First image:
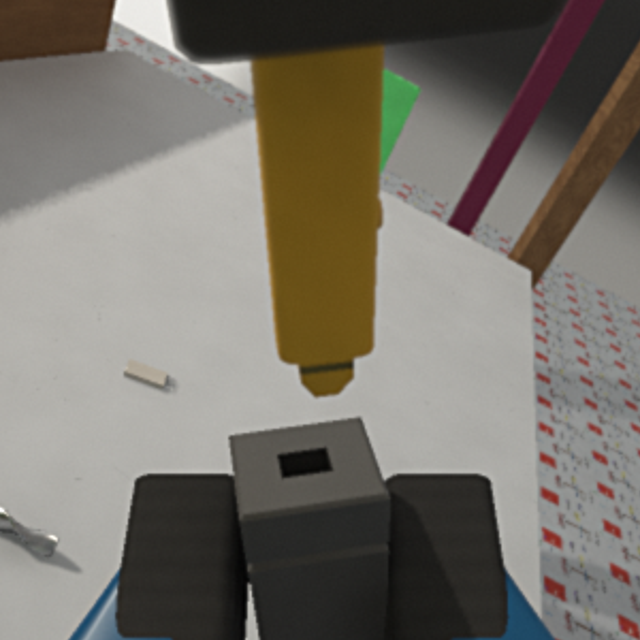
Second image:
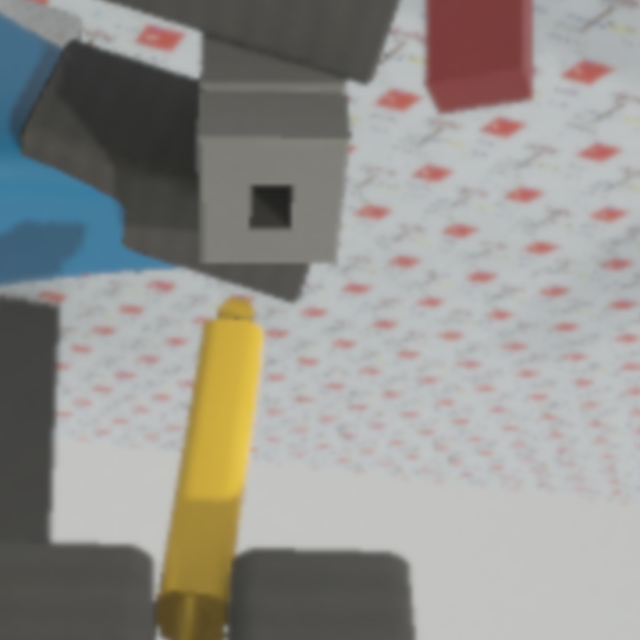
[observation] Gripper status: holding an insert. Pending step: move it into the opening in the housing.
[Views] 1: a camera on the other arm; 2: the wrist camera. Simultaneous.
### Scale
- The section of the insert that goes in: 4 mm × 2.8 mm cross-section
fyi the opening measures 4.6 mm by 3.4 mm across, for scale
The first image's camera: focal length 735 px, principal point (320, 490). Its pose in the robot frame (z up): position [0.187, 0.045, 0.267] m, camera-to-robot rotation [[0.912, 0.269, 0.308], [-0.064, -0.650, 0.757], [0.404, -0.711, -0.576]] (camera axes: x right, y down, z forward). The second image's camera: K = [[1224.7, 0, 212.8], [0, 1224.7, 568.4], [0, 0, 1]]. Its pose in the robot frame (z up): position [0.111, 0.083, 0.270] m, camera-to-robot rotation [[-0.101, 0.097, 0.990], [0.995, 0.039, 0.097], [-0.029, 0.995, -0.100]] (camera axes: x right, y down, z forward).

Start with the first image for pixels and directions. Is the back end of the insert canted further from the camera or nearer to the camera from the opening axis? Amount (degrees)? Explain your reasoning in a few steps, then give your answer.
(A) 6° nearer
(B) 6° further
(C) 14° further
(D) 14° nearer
If it were straight, the insert would be seen about 55° from end-on
It's seen about 49° from end-on
Its back end leans 55 - 49 = 6° nearer to the camera, so its tip points further from the camera
Answer: A
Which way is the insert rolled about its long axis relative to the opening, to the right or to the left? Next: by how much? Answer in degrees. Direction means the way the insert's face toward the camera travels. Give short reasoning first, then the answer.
Across its tip, its midline runs from (313, 392) to (336, 389)
Matched to the opening, that would run from (314, 392) to (336, 389)
So it's rolled about 1° to the left
Answer: 1° left
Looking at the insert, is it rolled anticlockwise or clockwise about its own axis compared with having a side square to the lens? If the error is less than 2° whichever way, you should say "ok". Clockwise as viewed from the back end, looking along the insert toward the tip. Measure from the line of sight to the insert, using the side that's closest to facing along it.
anticlockwise
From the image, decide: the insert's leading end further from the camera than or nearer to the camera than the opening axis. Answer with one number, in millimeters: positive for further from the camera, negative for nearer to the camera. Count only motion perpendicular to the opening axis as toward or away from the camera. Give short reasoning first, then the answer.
The first image: tip at (325, 391), opening at (304, 462)
The second image: tip at (238, 306), opening at (271, 207)
Let g be the gap along the axis, d the offset away from the first image's camera, and s the offset to the right in the first image
s ≈ 2.1 mm
In the first image it looks 5.5 mm out along the axis: 0.76 g + 0.65 d - 0.01 s = 5.5
In the second image it looks -2.6 mm across the axis (right is positive): 0.98 d - 0.17 s = -2.6
Solving: g = 9.2 mm, d = -2.3 mm
Answer: -2.3
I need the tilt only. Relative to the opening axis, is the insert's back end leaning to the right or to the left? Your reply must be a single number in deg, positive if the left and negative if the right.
-1
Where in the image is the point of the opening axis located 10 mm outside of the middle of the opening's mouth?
(297, 368)
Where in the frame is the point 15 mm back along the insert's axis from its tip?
(320, 211)
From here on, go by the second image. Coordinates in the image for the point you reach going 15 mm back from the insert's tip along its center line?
(215, 458)
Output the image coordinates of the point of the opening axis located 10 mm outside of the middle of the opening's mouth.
(271, 297)
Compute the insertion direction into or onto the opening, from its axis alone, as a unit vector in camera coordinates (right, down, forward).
[0.02, -0.85, 0.53]
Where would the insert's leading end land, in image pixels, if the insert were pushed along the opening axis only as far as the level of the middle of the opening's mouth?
(239, 224)
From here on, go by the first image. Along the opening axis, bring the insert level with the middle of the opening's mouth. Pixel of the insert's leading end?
(329, 478)
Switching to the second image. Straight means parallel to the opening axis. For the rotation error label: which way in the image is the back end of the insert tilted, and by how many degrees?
Left, 6°
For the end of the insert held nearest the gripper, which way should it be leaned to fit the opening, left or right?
right
